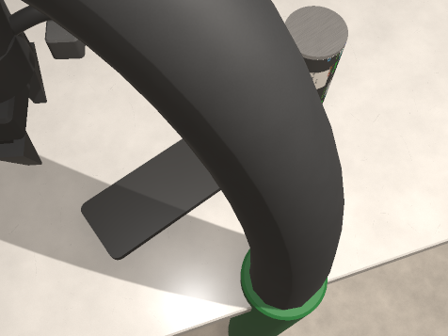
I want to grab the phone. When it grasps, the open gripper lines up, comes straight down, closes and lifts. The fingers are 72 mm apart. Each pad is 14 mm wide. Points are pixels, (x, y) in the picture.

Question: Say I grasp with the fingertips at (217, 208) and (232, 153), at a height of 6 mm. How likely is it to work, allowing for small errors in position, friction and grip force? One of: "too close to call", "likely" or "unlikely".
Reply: unlikely
